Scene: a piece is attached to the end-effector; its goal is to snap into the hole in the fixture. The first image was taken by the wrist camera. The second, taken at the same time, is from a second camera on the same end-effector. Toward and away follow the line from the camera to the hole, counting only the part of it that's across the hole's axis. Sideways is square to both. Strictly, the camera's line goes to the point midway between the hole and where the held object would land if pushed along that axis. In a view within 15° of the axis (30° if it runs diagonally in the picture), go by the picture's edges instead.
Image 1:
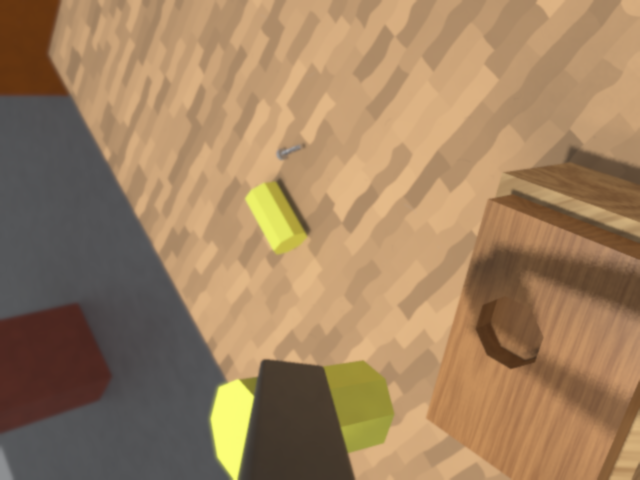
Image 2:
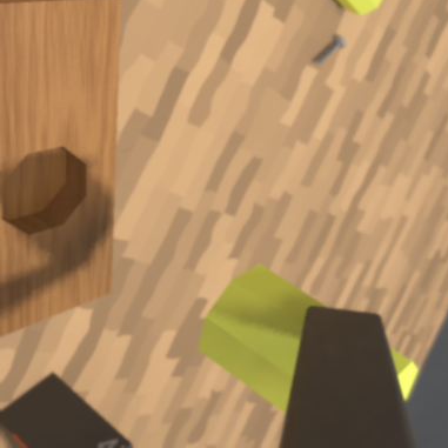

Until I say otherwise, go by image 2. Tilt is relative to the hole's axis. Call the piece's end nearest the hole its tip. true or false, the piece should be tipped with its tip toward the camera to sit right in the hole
false

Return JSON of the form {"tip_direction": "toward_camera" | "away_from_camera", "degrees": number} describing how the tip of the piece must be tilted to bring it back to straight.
{"tip_direction": "away_from_camera", "degrees": 10}

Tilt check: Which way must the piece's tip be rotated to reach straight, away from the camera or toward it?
The tip must be rotated 10° away from the camera.

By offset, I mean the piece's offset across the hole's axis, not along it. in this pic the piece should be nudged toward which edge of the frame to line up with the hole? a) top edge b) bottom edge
b

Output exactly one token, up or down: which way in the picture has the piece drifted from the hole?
up
